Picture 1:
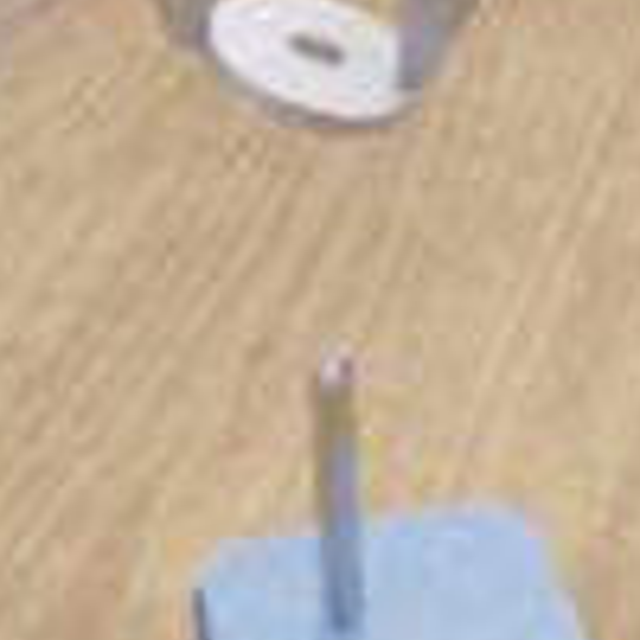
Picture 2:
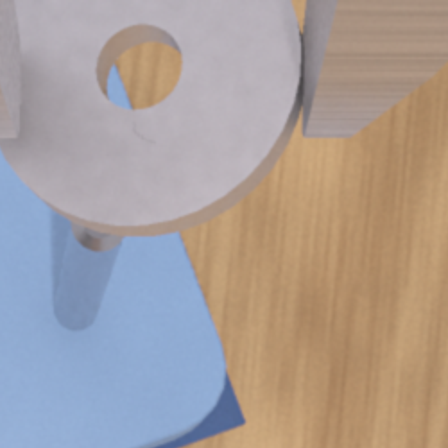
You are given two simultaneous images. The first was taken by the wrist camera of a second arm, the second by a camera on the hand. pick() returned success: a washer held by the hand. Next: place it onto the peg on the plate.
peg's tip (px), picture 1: (330, 358)
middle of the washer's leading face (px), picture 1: (309, 74)
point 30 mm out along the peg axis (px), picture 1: (322, 193)
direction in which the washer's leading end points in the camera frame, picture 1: [-0.29, 0.79, 0.54]
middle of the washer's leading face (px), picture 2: (148, 83)
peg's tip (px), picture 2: (99, 221)
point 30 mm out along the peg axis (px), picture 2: (120, 147)
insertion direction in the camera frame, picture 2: [-0.13, 0.10, 0.99]
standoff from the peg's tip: 50 mm
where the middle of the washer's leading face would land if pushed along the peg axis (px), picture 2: (107, 223)
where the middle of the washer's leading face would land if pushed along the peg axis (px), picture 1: (323, 357)
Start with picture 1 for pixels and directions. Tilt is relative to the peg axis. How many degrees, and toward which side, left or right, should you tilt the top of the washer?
19.1 degrees, left
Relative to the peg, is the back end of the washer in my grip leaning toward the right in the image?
Yes
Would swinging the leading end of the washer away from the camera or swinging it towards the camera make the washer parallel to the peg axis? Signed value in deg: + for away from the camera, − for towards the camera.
-4.8
